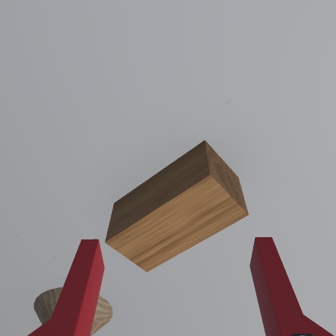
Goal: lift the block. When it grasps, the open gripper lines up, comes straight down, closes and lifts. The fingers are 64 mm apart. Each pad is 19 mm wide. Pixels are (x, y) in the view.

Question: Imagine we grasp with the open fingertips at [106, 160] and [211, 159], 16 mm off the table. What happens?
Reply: A finger hits the block on the way in.
